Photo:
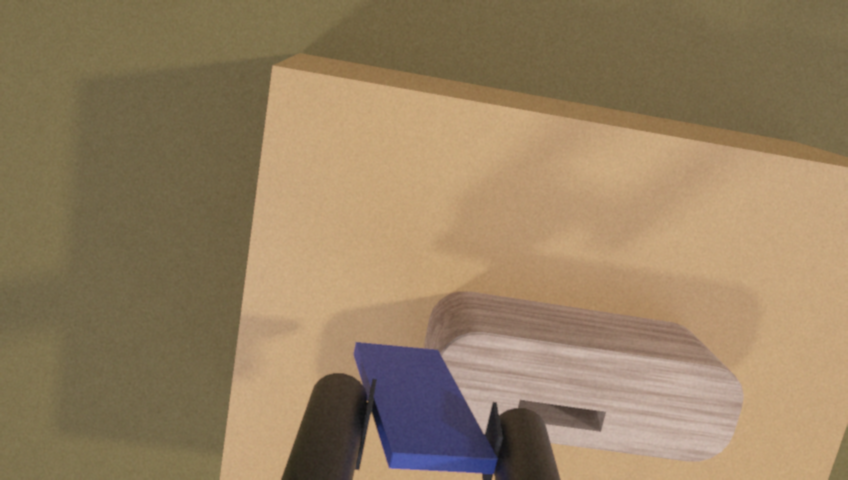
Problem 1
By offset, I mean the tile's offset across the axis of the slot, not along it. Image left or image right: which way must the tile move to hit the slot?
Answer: Image right
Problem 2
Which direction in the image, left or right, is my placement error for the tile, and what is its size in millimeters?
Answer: Left, 32.8 mm
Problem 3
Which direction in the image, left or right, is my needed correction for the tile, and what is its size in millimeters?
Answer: Right, 32.8 mm
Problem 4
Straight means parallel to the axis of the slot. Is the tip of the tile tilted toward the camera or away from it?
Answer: toward
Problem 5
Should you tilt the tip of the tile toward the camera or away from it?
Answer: away
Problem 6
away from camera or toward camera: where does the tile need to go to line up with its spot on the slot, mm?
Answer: away from camera, 29.7 mm
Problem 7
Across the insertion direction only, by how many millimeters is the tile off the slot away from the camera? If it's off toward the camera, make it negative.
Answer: -29.7 mm
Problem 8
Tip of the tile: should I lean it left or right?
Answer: Right.
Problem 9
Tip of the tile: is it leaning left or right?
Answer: Left.
